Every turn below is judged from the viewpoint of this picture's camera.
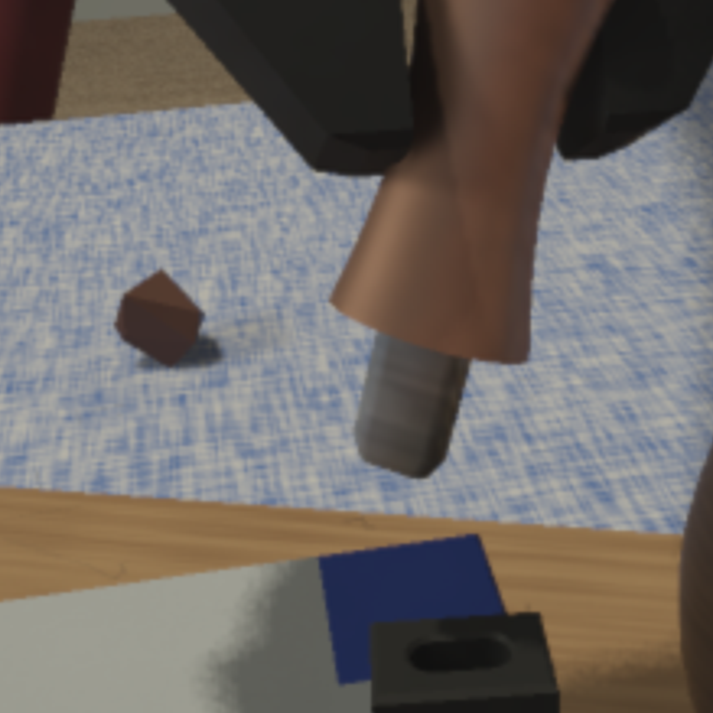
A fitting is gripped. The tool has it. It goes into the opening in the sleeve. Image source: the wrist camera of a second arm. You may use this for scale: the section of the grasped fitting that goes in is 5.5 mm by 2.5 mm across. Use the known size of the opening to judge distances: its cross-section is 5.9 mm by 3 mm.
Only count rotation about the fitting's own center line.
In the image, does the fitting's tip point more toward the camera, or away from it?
Away
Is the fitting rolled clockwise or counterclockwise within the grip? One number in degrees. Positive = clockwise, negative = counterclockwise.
26.6
